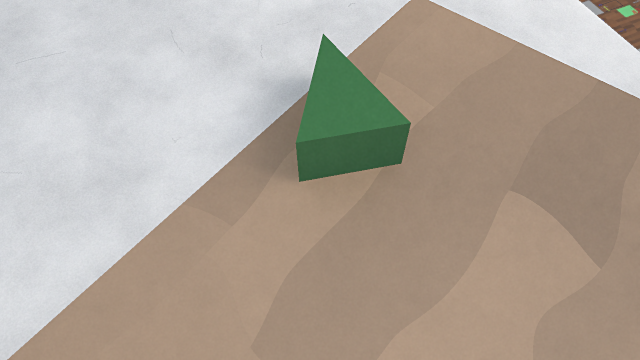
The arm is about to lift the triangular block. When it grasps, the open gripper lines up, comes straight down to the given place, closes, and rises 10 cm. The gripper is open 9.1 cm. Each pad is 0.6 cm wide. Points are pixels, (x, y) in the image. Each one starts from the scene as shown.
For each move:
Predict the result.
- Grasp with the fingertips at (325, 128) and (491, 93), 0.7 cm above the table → A finger hits the triangular block on the way in.
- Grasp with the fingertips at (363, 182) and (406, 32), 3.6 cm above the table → The fingers miss it, and close on air.
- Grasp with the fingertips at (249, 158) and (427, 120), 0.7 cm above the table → It's held firmly, and lifts cleanly.
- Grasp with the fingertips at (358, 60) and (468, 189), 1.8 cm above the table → The fingers miss it, and close on air.
